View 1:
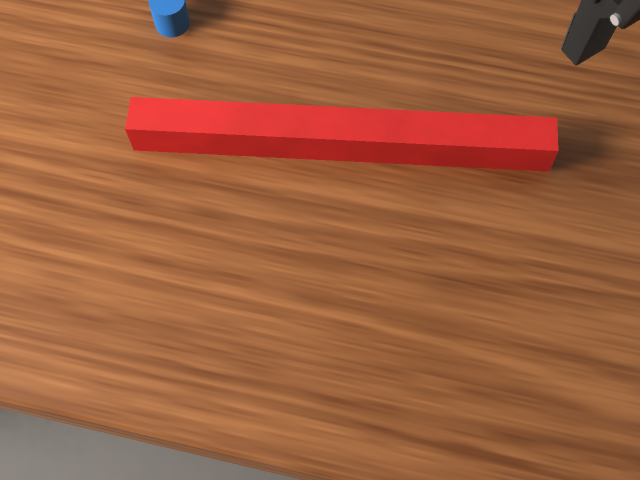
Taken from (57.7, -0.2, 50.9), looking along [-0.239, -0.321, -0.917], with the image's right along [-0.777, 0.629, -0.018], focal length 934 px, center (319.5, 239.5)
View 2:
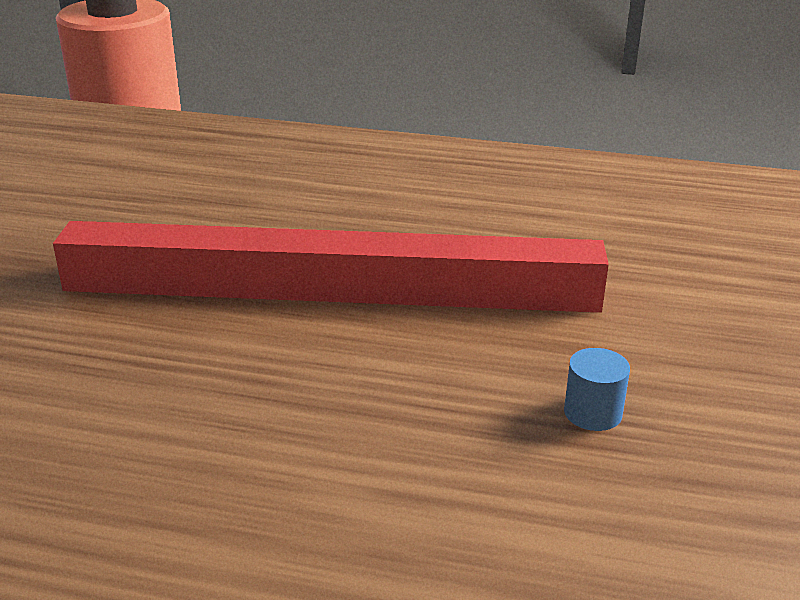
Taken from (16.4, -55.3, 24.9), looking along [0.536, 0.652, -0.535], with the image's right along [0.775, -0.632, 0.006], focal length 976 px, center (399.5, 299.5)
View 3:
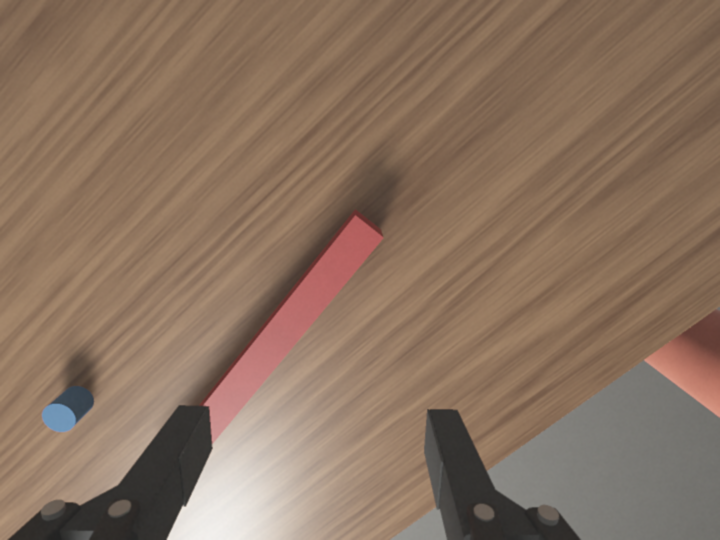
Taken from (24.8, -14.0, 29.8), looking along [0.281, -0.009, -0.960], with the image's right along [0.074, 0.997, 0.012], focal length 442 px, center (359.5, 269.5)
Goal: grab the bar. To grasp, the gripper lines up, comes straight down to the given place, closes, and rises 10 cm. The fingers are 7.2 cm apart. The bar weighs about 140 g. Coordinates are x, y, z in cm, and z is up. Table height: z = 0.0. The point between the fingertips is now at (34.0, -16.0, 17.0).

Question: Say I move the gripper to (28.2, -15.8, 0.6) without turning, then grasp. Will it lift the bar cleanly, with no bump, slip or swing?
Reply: No
